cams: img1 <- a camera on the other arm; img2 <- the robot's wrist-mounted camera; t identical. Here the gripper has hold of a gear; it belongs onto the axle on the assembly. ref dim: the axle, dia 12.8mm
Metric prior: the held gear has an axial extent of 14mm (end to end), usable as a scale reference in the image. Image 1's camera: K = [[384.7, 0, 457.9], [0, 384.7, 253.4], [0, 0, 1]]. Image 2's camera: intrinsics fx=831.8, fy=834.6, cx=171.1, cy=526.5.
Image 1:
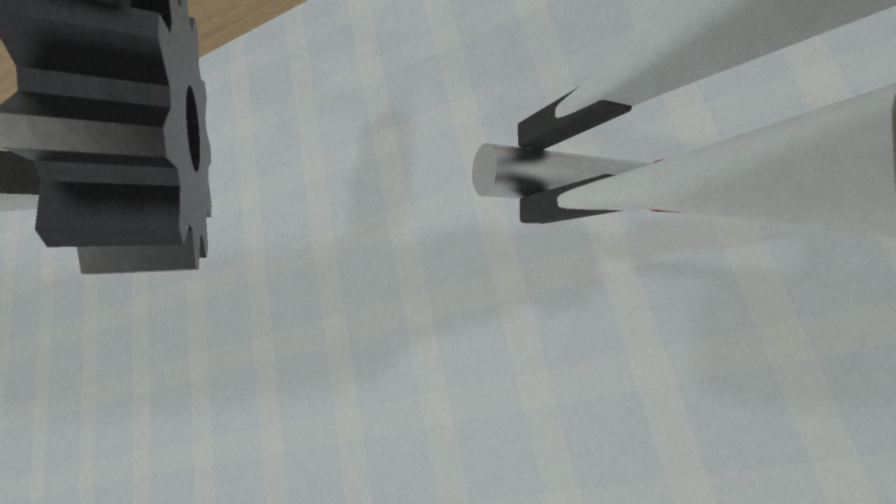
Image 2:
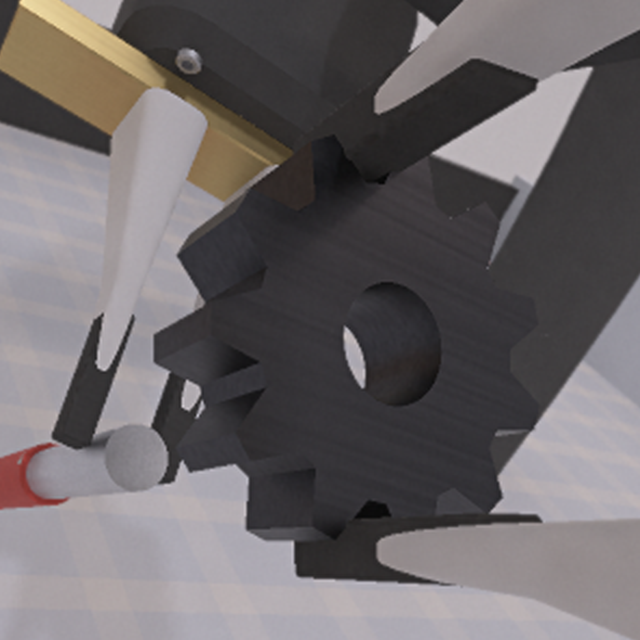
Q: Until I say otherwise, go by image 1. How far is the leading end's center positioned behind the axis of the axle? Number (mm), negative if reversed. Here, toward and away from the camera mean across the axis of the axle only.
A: -7.2

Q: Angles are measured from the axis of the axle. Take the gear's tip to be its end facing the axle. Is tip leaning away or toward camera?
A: away
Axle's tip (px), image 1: [483, 169]
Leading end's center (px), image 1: [193, 129]
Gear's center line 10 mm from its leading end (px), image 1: [115, 122]
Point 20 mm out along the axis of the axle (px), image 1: [404, 162]
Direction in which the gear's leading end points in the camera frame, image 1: [0.89, -0.03, 0.45]
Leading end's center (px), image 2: [321, 368]
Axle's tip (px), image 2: [136, 457]
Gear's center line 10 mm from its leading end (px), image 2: [373, 351]
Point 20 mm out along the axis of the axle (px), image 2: [179, 449]
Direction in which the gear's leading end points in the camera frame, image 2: [-0.43, 0.03, 0.90]
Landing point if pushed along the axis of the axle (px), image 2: [148, 420]
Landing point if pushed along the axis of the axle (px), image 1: [499, 161]

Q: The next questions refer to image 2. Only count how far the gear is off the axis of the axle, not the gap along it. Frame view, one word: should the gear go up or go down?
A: down

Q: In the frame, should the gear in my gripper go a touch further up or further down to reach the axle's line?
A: down
